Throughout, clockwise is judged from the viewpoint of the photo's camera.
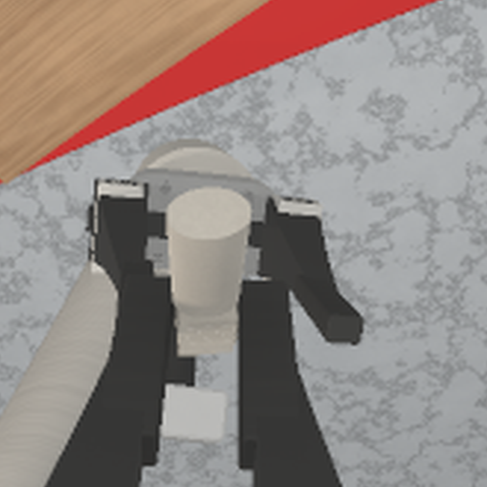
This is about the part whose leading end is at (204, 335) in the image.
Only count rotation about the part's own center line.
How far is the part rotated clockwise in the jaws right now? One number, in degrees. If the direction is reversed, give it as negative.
-8
